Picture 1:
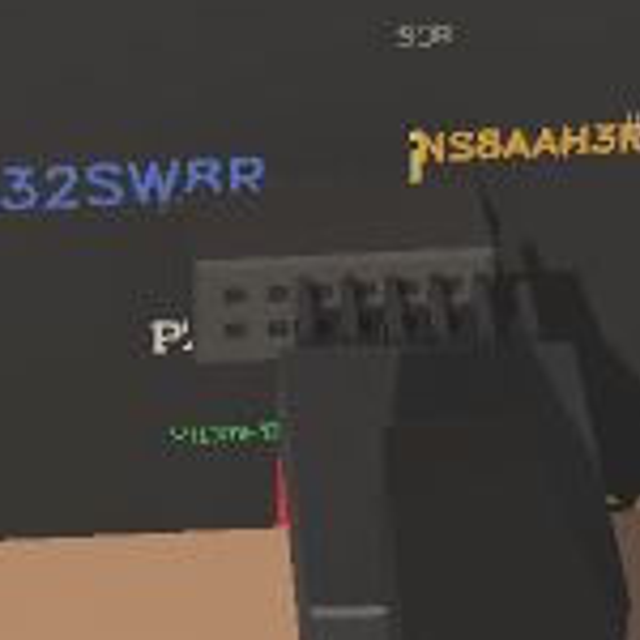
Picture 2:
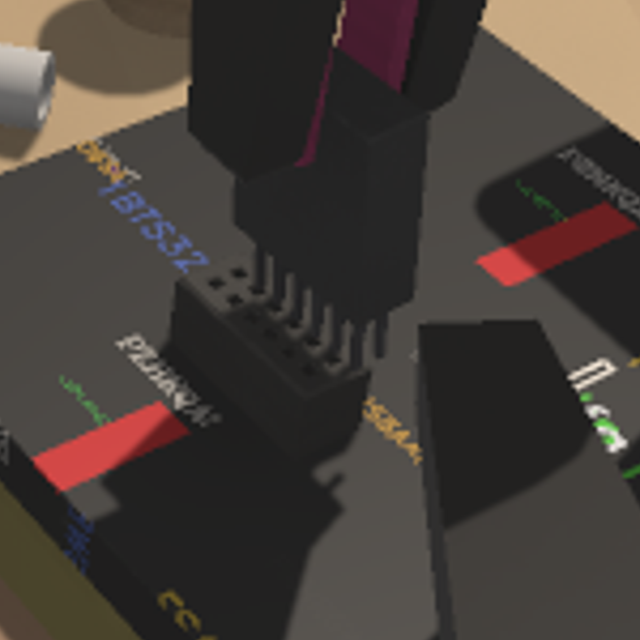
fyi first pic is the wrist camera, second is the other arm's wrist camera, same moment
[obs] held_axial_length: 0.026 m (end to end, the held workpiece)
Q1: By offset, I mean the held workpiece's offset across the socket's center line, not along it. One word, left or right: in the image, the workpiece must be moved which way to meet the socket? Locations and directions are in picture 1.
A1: left

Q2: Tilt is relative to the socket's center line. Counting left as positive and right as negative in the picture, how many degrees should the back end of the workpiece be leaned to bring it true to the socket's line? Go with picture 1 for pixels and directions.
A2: -4°

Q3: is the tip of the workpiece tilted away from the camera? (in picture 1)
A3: no

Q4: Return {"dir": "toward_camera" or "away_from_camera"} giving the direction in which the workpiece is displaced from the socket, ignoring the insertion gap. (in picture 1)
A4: {"dir": "toward_camera"}

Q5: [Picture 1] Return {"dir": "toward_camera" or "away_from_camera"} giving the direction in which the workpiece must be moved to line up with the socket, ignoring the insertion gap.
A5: {"dir": "away_from_camera"}
